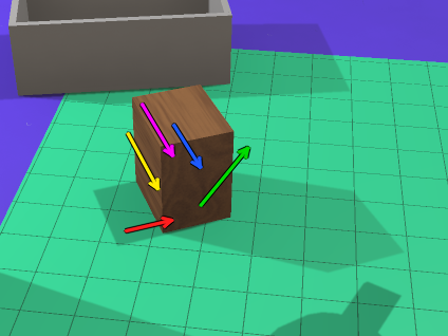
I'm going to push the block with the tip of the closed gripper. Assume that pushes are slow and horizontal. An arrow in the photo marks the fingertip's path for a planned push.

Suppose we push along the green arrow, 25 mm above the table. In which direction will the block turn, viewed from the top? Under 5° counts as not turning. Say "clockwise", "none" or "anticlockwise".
anticlockwise
